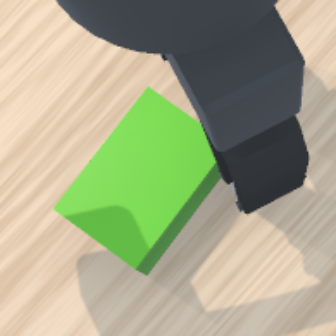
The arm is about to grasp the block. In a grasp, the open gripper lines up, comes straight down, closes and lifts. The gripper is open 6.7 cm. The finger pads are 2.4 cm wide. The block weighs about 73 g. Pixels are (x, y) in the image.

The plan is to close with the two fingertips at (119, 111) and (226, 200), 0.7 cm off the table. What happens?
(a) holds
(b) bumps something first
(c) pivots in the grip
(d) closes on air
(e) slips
a
